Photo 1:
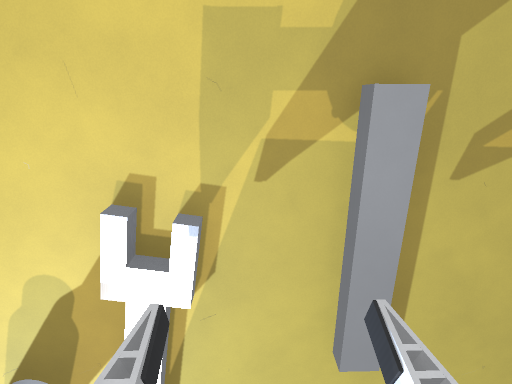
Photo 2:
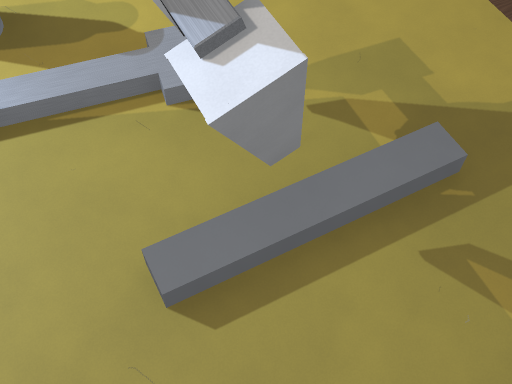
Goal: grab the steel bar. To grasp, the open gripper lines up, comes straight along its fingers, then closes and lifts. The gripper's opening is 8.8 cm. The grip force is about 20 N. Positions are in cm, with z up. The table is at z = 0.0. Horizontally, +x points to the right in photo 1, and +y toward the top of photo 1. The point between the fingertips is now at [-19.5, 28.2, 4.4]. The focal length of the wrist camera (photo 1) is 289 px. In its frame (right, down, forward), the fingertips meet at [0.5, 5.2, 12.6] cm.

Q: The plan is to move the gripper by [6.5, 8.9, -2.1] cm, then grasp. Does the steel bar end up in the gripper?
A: No

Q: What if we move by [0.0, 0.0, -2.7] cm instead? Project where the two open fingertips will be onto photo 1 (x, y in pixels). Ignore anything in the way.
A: [180, 277] and [347, 274]

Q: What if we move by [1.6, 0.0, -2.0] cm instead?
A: [208, 285] and [382, 282]

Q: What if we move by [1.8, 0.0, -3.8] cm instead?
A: [217, 264] and [372, 262]

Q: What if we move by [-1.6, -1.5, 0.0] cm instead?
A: [133, 342] and [328, 337]

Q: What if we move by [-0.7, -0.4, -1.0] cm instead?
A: [158, 306] and [344, 302]
